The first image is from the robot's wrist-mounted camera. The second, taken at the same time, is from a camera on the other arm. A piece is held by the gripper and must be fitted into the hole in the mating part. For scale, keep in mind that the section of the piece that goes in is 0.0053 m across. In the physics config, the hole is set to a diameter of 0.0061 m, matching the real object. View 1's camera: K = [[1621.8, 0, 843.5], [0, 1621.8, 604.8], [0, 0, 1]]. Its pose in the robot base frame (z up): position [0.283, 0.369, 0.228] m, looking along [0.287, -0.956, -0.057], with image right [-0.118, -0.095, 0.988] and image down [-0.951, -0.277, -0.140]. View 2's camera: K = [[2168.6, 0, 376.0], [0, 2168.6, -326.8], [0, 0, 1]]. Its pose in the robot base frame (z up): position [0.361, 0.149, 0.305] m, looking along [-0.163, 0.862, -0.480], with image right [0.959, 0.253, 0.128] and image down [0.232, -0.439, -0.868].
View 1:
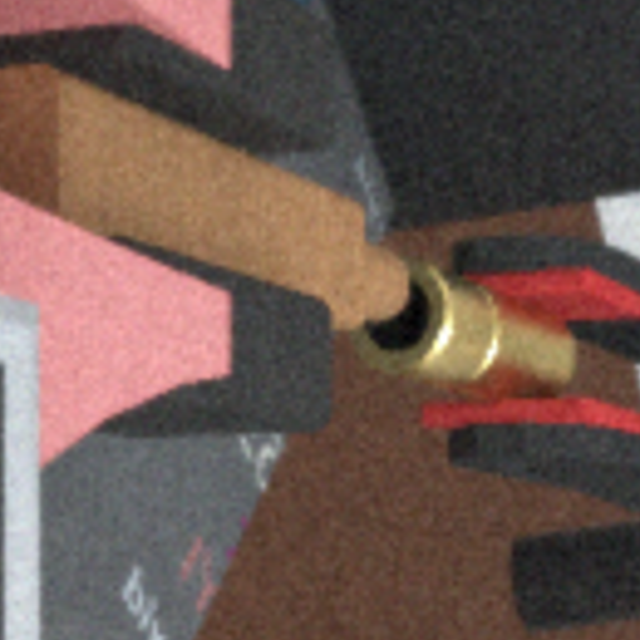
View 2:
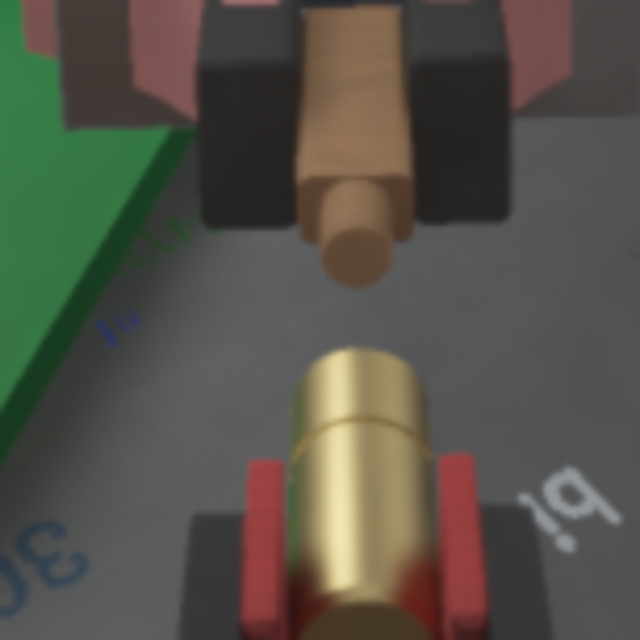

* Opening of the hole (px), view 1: (396, 314)
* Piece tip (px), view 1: (378, 285)
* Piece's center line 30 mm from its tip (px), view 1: (84, 179)
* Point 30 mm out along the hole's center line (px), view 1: (141, 229)
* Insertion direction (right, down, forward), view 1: [0.26, 0.00, 0.97]
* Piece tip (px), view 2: (356, 258)
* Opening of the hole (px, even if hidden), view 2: (359, 404)
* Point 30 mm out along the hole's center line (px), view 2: (354, 178)
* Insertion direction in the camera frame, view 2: [0.02, 0.30, -0.95]
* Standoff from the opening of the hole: 0.0107 m
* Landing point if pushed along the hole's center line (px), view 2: (358, 344)
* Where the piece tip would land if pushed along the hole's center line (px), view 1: (451, 311)
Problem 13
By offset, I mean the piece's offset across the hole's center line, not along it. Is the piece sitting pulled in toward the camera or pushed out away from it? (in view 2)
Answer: Pulled in toward the camera, 4.8 mm.
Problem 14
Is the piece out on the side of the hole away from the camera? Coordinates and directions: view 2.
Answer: No
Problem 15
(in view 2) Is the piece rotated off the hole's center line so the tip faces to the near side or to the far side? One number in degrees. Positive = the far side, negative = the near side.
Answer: 0
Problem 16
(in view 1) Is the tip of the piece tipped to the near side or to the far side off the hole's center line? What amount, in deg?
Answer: 0°
